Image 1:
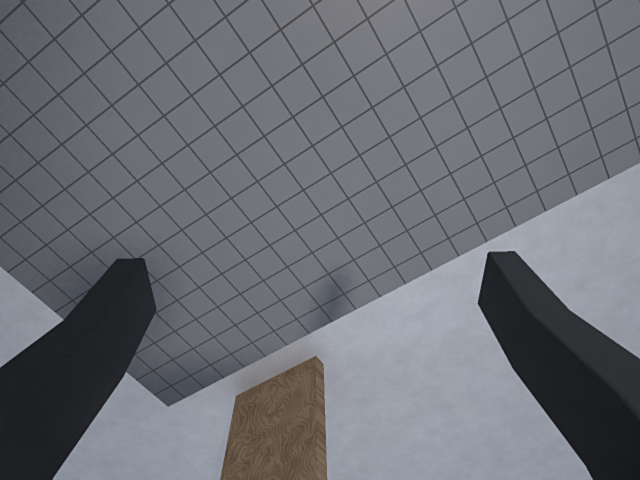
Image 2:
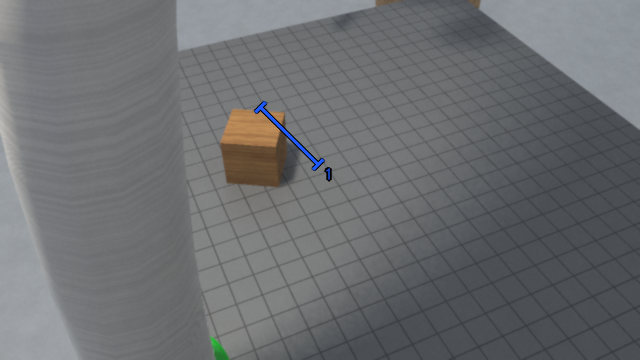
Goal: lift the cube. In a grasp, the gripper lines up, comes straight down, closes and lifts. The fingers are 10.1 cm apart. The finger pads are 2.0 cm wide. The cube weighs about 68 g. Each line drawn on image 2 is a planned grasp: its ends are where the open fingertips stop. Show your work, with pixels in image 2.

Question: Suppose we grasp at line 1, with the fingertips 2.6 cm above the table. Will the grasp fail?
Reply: Open fingertips: (260, 107) and (318, 164)
Way in: clear.
The fingers overlap it by 2.2 cm from their tips.
They meet a corner or a slope.
That's too steep for friction to hold.
Answer: Yes.
